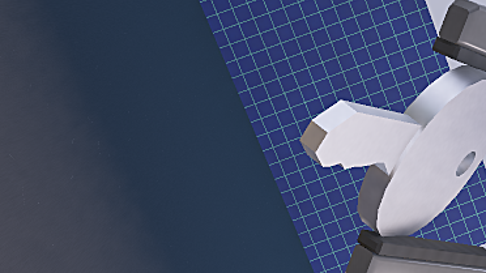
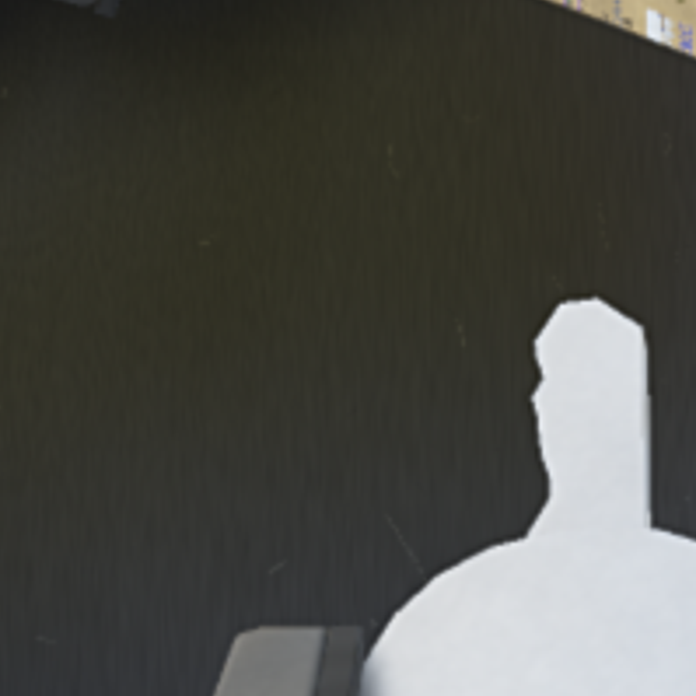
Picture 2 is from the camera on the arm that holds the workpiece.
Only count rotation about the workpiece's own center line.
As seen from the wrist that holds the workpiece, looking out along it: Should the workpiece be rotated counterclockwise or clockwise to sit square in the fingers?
clockwise
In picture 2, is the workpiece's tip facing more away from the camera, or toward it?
away
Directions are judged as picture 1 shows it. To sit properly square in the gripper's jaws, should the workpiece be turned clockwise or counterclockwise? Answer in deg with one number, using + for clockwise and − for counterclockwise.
-12
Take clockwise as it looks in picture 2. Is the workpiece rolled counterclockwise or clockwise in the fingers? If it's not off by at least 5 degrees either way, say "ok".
counterclockwise
